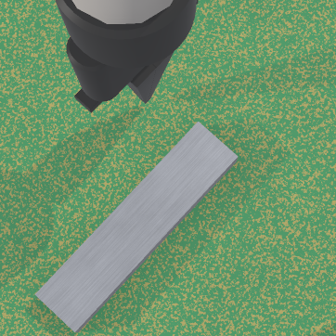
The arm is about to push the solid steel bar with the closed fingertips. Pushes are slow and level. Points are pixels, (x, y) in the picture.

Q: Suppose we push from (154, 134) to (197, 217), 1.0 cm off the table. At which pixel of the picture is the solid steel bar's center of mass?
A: (138, 226)

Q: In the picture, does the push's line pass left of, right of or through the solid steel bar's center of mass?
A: Right of it

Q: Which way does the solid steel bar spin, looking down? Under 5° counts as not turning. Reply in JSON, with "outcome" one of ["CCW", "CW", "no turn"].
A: {"outcome": "CW"}
